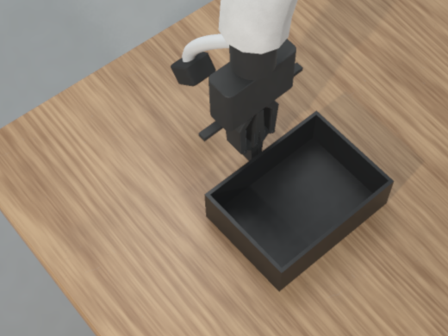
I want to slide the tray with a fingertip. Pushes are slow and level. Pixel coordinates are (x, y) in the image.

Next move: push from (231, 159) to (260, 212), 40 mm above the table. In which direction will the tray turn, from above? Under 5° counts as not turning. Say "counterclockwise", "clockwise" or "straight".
counterclockwise
